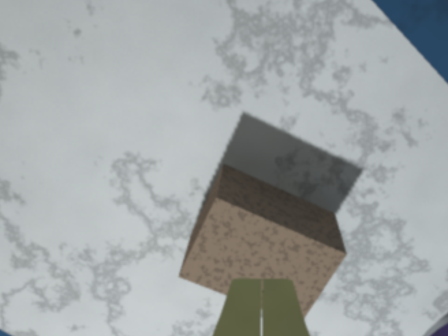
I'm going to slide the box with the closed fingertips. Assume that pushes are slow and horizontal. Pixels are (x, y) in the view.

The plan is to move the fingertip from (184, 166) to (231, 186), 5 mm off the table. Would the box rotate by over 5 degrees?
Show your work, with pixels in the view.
In the view, it goes mostly right.
The center of mass is at (261, 243). Projected to the push's height, it's at (262, 228).
The push's line passes above the center of mass.
Pushing right, above the center of mass, turns it clockwise.
Answer: Yes.
